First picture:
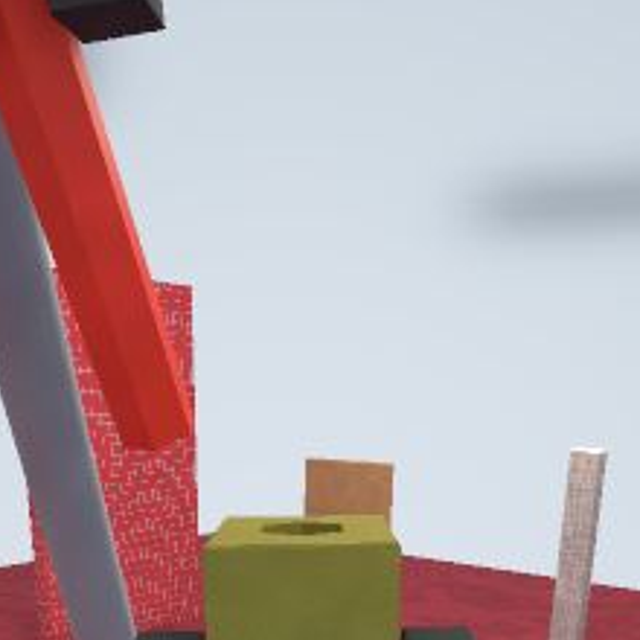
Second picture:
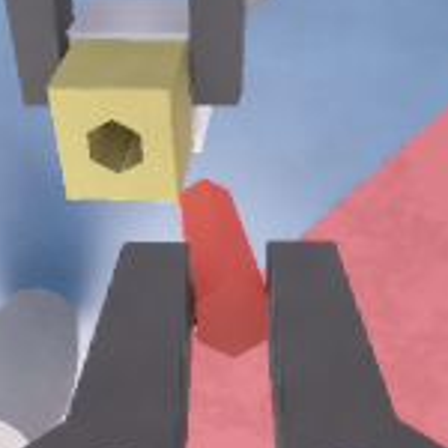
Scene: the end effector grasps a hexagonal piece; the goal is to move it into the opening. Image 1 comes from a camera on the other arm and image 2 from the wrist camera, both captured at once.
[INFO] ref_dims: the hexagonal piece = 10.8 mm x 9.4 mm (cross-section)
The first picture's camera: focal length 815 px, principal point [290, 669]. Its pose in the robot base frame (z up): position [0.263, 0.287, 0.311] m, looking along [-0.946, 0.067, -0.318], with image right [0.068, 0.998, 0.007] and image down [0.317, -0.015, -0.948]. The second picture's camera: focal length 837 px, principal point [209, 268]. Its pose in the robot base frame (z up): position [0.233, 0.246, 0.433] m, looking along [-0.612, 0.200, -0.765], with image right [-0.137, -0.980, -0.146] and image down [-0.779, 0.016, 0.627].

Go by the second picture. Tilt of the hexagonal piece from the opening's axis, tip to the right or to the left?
left
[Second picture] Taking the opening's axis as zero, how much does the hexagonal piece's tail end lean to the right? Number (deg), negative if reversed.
5
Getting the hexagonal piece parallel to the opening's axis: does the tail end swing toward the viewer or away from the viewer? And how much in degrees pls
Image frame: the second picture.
away, 22 degrees
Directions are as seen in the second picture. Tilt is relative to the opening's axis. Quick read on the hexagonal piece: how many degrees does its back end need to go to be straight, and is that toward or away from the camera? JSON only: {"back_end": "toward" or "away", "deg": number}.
{"back_end": "away", "deg": 22}
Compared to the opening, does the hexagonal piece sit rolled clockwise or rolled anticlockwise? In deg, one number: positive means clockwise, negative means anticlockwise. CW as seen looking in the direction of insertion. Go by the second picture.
1
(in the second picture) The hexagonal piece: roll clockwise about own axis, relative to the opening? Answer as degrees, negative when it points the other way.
1
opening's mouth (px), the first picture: [302, 528]
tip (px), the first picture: [160, 434]
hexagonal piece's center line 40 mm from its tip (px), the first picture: [39, 78]
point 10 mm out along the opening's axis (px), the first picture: [301, 451]
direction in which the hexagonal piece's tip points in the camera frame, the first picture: [0.22, 0.77, 0.59]
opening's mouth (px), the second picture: [115, 147]
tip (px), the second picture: [204, 205]
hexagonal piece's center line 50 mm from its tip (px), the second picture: [230, 307]
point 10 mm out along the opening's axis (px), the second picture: [104, 175]
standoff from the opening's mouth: 12.2 mm
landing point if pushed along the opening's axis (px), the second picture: [212, 170]
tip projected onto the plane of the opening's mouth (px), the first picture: [165, 525]
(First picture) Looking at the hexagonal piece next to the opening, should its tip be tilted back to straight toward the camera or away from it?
Its tip should be tilted back toward the camera.
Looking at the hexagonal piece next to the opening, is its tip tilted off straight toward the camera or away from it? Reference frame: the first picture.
Its tip is tilted off away from the camera.
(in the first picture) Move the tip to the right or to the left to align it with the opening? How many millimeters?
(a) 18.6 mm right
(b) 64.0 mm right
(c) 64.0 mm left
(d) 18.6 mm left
a
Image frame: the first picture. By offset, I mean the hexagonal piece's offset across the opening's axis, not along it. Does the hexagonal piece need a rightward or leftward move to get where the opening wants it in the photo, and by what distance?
Rightward, 18.6 mm
